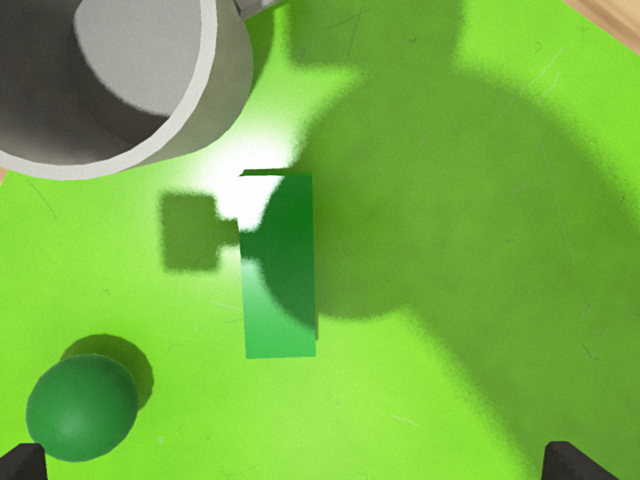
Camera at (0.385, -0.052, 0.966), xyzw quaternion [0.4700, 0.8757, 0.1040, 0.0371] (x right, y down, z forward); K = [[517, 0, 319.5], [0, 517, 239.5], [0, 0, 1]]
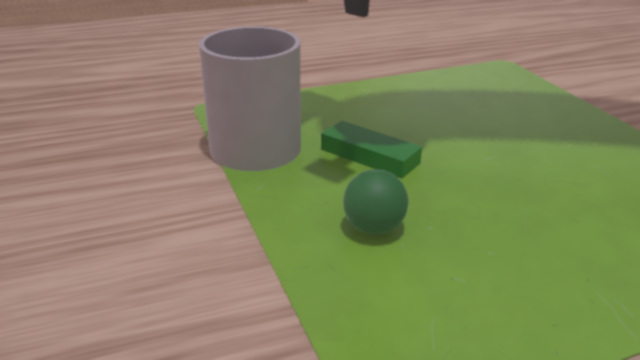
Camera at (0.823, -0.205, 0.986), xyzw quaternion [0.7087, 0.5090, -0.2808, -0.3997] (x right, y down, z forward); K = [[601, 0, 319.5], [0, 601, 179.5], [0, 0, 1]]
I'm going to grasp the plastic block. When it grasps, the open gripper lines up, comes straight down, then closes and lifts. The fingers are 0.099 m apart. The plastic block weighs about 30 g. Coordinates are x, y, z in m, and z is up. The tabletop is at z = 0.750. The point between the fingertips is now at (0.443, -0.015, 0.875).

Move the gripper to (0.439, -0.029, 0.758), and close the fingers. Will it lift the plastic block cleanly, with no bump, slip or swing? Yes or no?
Yes

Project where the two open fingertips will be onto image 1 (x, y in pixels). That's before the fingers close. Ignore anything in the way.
(156, 264) and (394, 266)
